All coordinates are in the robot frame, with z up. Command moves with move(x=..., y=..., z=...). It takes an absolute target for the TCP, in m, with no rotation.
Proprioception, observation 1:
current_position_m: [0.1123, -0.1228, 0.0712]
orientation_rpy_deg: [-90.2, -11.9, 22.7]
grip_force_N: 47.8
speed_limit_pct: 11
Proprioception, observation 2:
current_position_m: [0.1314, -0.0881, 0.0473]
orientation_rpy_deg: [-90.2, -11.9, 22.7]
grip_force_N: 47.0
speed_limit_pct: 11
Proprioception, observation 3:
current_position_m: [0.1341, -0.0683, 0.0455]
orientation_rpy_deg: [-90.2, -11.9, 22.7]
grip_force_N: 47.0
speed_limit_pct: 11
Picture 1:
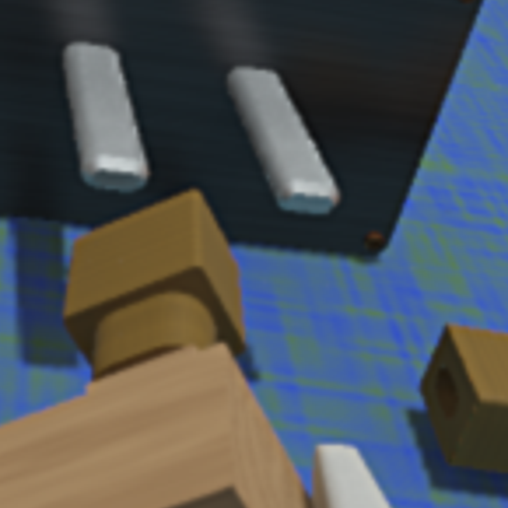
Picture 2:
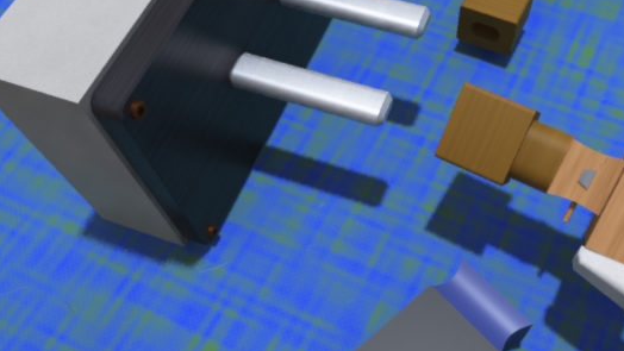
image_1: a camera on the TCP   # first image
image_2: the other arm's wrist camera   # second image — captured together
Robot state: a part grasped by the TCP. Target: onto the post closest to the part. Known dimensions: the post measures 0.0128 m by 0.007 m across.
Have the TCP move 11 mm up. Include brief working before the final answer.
Now at [0.1341, -0.0683, 0.0455]
Move by [0.0000, 0.0000, 0.0110]
x: 0.1341 + 0.0000 = 0.1341
y: -0.0683 + 0.0000 = -0.0683
z: 0.0455 + 0.0110 = 0.0565
Answer: move(x=0.1341, y=-0.0683, z=0.0565)

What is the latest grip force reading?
47.0 N
